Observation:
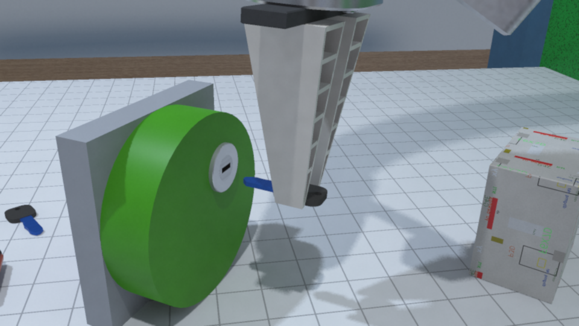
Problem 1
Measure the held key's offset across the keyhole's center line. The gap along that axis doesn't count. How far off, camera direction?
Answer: 8.3 mm too close to the camera.

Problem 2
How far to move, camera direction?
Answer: 8.3 mm away from the camera.

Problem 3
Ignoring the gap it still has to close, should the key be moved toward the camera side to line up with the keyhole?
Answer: No

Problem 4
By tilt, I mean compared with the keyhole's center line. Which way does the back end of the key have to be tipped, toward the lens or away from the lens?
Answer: Toward the lens

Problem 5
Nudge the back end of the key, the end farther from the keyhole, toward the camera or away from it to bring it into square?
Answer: Toward the camera

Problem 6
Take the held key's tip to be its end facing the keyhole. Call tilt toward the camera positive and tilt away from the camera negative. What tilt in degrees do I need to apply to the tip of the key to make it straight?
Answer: -3°

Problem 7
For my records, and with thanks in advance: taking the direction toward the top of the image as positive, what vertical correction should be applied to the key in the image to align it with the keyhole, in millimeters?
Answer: +4.1 mm

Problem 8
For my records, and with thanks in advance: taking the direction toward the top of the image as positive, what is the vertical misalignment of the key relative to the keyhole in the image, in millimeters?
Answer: -4.1 mm

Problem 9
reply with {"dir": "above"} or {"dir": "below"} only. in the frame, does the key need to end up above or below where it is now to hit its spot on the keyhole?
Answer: {"dir": "above"}
